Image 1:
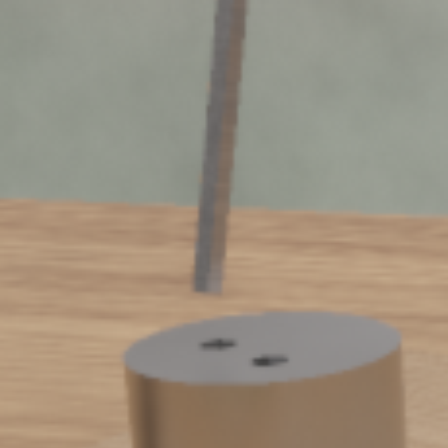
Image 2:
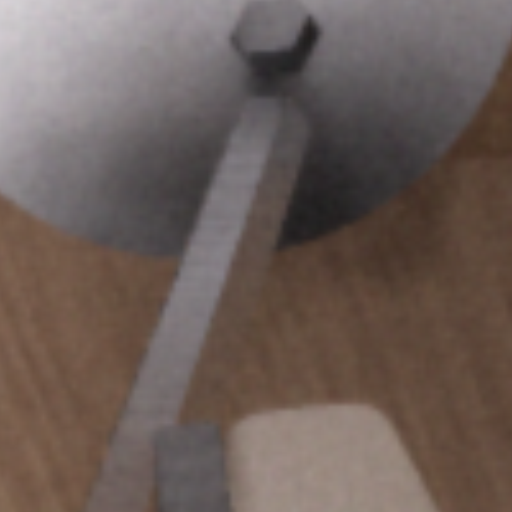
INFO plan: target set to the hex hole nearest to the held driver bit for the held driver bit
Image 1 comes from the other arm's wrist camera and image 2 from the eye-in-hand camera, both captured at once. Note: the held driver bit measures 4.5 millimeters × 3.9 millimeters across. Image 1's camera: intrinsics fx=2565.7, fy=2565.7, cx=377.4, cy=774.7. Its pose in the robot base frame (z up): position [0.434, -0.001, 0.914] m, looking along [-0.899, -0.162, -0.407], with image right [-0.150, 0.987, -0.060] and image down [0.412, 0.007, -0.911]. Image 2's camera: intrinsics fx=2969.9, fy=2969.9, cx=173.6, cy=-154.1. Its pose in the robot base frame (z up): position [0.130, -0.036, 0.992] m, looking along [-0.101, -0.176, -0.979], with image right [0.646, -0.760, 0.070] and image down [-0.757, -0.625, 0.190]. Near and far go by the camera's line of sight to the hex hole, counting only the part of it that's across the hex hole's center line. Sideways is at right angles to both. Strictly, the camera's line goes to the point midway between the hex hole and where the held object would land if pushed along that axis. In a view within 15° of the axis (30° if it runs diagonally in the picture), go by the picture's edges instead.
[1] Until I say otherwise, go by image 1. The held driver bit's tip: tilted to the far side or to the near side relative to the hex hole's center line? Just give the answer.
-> near side
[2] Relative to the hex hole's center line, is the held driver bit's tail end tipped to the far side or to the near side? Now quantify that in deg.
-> 6° to the far side
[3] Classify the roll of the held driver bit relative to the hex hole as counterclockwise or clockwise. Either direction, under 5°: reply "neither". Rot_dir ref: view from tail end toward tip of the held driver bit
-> neither
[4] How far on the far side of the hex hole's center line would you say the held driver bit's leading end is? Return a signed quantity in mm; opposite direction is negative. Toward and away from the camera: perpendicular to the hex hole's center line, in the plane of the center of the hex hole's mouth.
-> 4
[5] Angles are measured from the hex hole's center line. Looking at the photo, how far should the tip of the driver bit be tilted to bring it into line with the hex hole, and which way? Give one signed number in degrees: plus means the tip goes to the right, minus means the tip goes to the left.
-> 10°
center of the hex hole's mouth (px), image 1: (218, 344)
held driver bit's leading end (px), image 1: (206, 292)
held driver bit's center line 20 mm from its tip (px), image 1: (220, 137)
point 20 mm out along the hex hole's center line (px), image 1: (204, 192)
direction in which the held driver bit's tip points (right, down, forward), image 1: [-0.11, 0.95, 0.29]
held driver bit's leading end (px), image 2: (271, 128)
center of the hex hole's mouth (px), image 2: (275, 35)
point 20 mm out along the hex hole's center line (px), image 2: (316, 135)
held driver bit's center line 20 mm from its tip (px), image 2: (228, 250)
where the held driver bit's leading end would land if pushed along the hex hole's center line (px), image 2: (260, 97)
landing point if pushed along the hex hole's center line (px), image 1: (210, 338)
